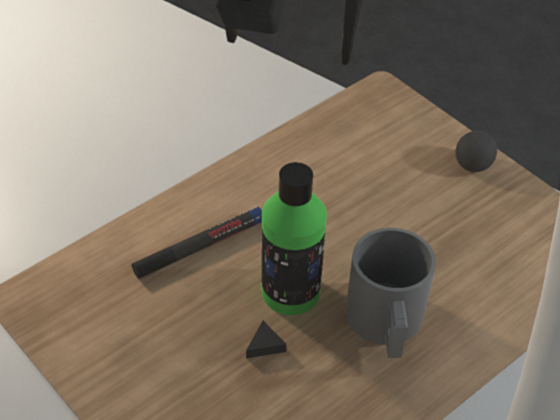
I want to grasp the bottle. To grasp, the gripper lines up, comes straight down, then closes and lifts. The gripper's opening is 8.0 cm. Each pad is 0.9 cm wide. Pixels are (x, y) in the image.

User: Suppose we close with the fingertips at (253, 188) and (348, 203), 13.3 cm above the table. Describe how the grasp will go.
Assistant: It's held firmly, and lifts cleanly.
